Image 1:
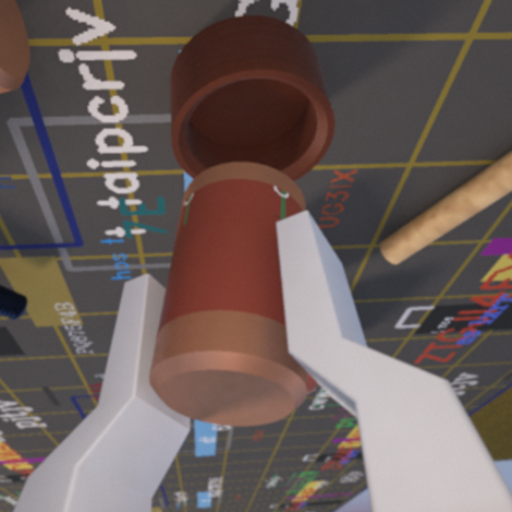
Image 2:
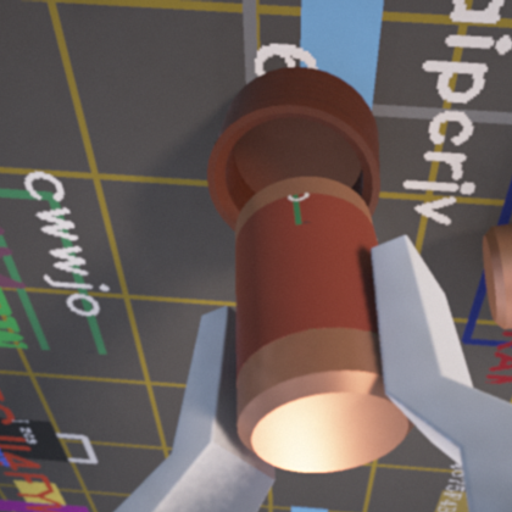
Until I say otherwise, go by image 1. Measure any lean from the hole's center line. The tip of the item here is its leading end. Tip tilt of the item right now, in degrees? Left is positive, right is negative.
-8.7°

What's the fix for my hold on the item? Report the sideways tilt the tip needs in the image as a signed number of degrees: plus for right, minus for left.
-8.7°

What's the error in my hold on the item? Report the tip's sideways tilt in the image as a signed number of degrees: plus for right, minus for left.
8.7°

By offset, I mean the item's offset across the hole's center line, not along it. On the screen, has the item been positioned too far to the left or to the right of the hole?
It has been positioned too far to the left.

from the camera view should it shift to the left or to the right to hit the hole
to the right

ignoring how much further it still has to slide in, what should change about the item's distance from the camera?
make it closer

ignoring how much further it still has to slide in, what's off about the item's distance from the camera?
it's too far

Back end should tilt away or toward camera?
away
